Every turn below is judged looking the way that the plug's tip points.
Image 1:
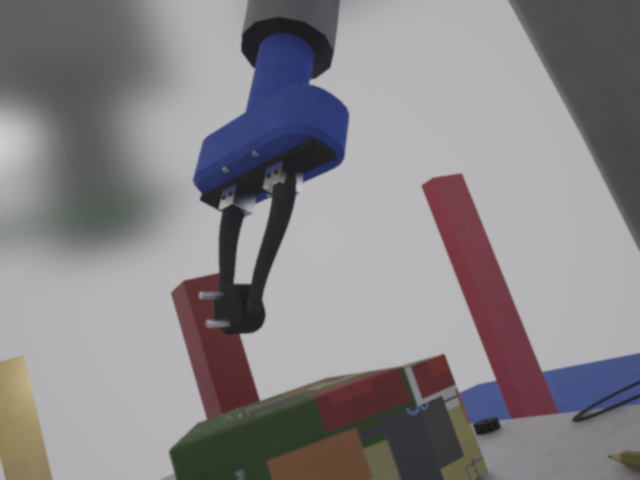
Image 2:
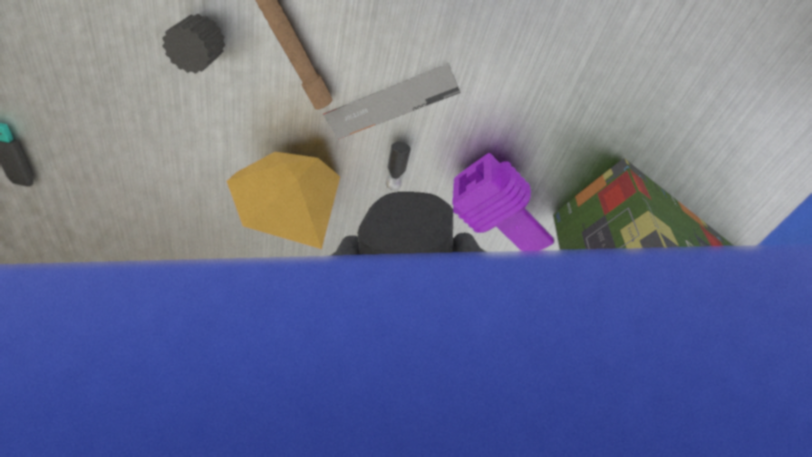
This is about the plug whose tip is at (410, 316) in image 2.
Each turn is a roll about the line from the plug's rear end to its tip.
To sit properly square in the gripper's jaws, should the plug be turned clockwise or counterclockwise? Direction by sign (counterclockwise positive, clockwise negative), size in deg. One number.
+13
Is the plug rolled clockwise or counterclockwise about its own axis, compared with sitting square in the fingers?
clockwise
